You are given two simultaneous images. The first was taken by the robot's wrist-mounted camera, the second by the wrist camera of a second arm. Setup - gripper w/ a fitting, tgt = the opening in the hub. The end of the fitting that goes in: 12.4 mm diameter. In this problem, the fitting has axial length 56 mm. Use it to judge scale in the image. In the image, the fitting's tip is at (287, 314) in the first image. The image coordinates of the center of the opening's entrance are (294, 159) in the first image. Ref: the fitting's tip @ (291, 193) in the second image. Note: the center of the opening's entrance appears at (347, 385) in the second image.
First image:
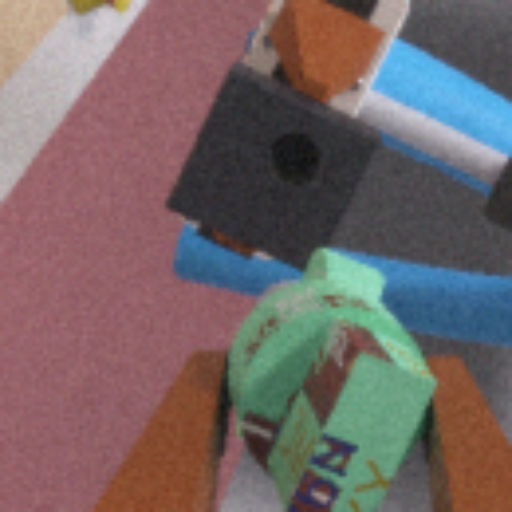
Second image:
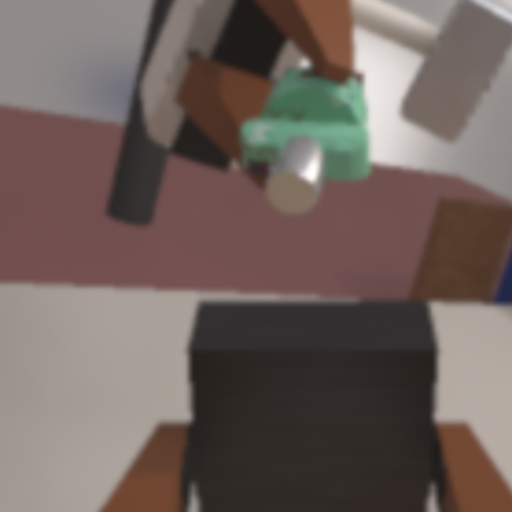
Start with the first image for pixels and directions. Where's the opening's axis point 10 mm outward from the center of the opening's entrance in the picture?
(292, 168)

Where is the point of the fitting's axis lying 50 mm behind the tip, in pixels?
(350, 427)

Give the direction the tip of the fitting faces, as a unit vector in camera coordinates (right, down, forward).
[-0.19, -0.11, 0.98]

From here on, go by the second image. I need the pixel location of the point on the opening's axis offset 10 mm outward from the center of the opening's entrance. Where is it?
(345, 353)

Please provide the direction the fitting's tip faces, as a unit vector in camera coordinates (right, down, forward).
[-0.15, 0.55, -0.82]

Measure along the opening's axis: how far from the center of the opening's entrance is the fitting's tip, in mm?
68.1 mm

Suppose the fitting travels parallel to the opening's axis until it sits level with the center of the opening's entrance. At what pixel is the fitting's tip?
(281, 350)

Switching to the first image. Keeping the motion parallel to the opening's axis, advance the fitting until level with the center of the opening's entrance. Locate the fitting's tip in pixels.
(299, 213)

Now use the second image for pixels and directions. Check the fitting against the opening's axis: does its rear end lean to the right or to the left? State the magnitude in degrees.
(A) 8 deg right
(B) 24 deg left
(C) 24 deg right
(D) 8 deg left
A

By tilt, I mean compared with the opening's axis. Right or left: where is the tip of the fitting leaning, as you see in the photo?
left

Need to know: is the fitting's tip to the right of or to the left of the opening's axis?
Left

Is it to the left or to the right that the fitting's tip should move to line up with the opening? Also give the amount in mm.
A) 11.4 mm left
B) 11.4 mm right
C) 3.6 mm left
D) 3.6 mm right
B

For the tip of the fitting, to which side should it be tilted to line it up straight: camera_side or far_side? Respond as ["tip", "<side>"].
["tip", "camera_side"]

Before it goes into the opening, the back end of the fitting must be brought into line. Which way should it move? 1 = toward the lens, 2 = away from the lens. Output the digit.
2

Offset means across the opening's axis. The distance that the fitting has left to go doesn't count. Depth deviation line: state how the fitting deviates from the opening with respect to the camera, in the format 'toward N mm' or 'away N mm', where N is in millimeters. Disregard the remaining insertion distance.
toward 6.8 mm

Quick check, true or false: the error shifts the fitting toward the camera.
True
